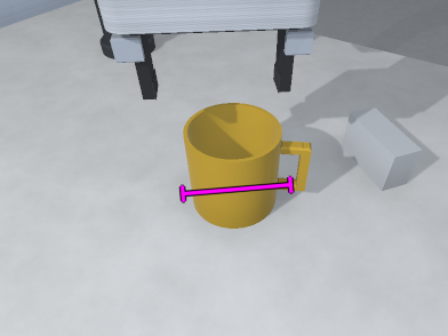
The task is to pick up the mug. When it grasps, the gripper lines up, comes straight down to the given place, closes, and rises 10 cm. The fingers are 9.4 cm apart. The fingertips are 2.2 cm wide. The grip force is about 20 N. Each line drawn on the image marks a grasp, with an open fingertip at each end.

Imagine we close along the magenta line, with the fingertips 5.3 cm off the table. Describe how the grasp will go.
It slips out of the fingers as they lift.
